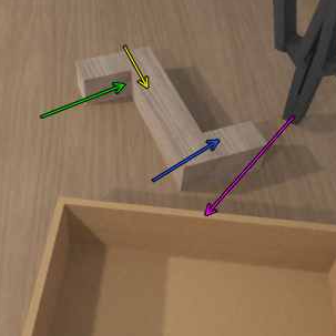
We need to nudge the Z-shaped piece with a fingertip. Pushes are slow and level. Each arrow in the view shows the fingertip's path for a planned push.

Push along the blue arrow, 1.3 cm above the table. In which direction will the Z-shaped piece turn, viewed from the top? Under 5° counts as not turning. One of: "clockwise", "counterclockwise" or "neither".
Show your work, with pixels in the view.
The push goes from (153, 180) to (217, 141).
In the view, it goes mostly right.
The center of mass is at (163, 112).
The push's line passes below the center of mass.
Pushing right, below the center of mass, turns it counterclockwise.
Answer: counterclockwise
